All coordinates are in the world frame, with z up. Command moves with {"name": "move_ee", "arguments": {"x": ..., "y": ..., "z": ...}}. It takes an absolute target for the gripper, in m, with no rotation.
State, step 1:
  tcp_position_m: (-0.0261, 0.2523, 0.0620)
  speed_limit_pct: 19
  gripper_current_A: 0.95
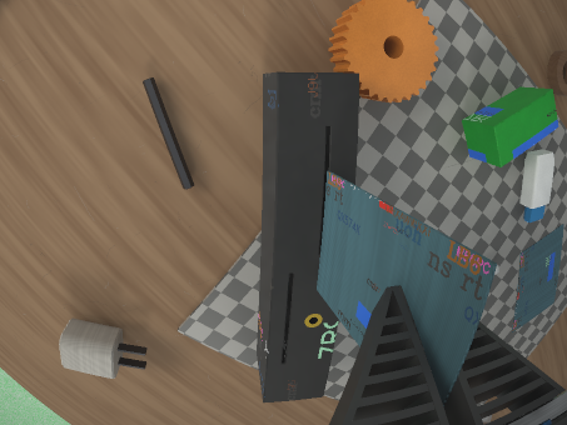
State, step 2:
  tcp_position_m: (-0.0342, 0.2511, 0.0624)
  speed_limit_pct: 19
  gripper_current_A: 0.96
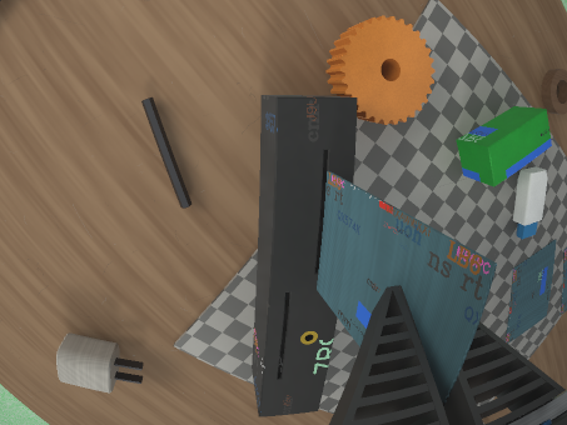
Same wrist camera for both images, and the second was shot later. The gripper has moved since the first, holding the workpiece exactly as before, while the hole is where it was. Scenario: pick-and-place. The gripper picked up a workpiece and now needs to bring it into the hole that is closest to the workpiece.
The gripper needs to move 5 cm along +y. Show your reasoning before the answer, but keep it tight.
Now at (-0.0342, 0.2511, 0.0624)
Move by (0.0000, 0.0500, 0.0000)
x: -0.0342 + 0.0000 = -0.0342
y: 0.2511 + 0.0500 = 0.3011
z: 0.0624 + 0.0000 = 0.0624
Answer: {"name": "move_ee", "arguments": {"x": -0.0342, "y": 0.3011, "z": 0.0624}}
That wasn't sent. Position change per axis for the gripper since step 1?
(-0.0081, -0.0012, 0.0004)
